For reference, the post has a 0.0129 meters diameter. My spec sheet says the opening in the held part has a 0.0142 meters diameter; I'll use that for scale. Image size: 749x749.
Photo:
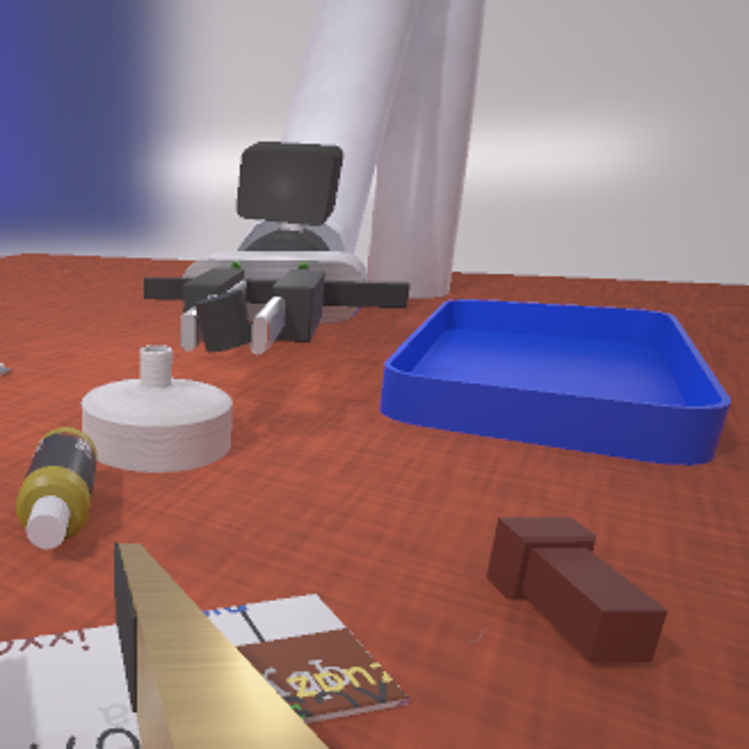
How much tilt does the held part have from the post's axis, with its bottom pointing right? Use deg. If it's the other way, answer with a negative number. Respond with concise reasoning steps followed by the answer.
Bottom at (230, 345)
10 mm back along its center line: (223, 320)
If it were straight, that would be at (231, 319)
The difference has a component of 7.1 px left
At about 2.68 px/mm, that's 7.1 / 2.68 = 2.6 mm
Its top leans asin(2.6 / 10) = 15° that way, so its bottom points right
=> 15
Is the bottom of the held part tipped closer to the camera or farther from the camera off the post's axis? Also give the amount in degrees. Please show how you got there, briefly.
If it were straight, the held part would be seen about 77° from end-on
It's seen about 81° from end-on
Its top leans 81 - 77 = 4° farther from the camera, so its bottom points closer to the camera
=> 4° closer
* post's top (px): (155, 349)
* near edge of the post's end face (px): (155, 353)
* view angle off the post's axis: 76°
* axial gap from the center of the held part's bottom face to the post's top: 3.9 mm
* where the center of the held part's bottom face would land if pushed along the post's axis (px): (229, 355)
